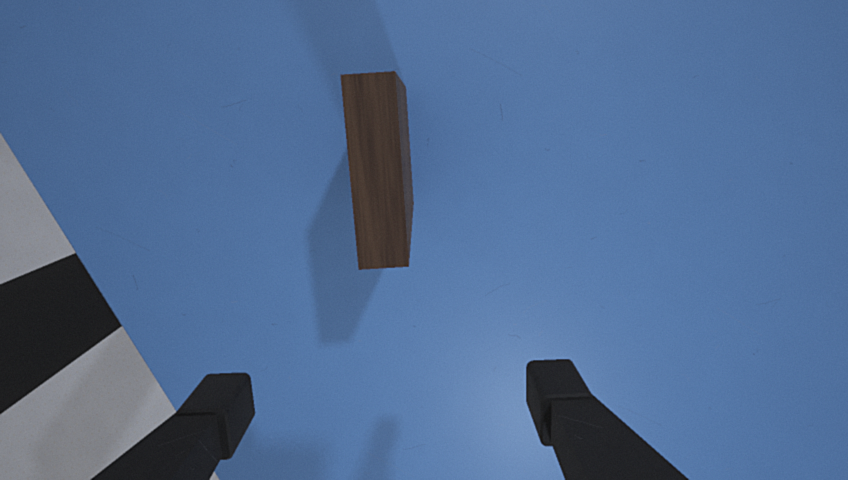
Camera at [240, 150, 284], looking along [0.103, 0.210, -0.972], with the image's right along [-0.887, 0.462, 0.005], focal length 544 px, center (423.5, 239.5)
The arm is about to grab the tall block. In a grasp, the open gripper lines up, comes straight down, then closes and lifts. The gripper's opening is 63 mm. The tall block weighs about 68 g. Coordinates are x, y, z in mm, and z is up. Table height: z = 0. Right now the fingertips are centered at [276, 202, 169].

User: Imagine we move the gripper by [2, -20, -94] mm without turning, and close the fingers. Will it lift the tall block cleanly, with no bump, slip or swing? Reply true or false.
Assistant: true
